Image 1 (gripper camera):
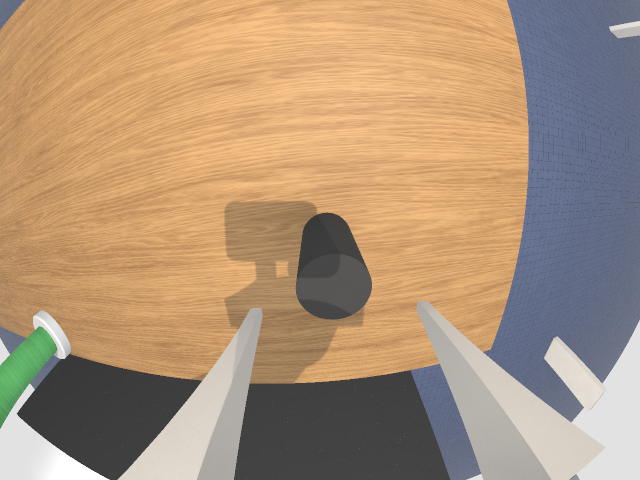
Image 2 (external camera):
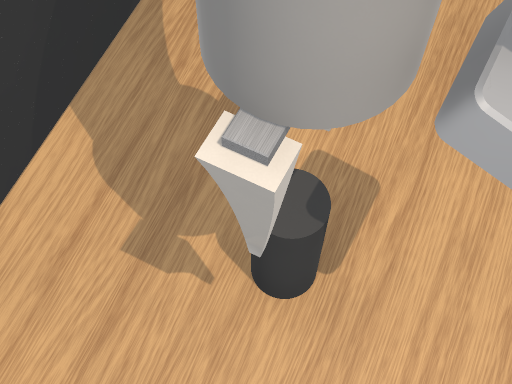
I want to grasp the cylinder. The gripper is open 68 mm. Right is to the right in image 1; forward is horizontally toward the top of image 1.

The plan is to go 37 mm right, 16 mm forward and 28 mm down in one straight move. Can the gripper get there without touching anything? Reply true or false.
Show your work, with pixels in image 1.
Path of the gripper's tip: [341, 310] to [408, 249]
Height above the table: 100 mm to 72 mm
After 36 mm, a finger hits the cylinder at [316, 270].
Answer: false
